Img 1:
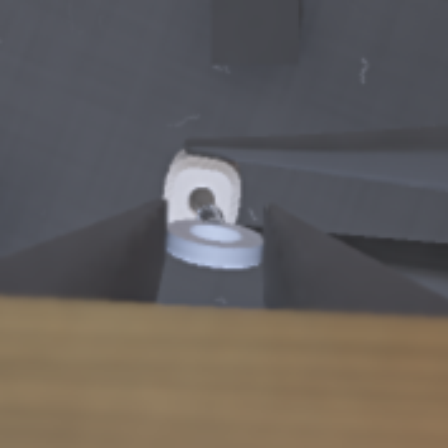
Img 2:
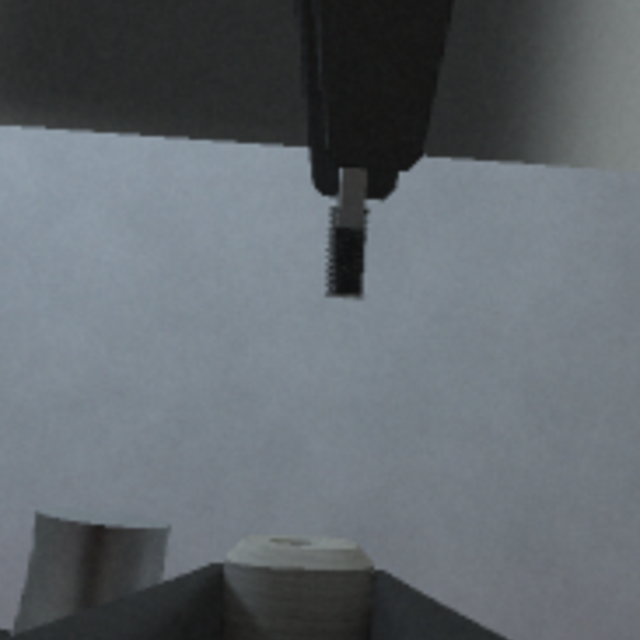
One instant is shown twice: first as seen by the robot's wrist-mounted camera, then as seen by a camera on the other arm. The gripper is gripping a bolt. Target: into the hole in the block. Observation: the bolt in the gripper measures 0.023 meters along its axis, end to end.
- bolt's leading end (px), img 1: (209, 217)
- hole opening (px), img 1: (201, 200)
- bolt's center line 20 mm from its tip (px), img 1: (215, 251)
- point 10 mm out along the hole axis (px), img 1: (199, 212)
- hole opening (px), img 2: (298, 541)
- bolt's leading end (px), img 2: (344, 297)
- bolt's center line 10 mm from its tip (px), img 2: (350, 210)
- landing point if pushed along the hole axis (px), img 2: (332, 545)
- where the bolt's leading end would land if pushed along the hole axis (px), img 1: (213, 183)
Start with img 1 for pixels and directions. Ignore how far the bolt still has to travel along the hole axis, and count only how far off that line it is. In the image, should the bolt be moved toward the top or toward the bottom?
Bottom
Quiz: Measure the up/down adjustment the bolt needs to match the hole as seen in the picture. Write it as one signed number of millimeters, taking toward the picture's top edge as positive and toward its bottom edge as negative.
-4 mm
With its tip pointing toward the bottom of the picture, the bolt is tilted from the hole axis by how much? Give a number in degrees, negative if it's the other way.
0
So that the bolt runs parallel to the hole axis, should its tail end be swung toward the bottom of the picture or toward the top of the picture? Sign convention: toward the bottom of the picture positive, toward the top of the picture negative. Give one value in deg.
0
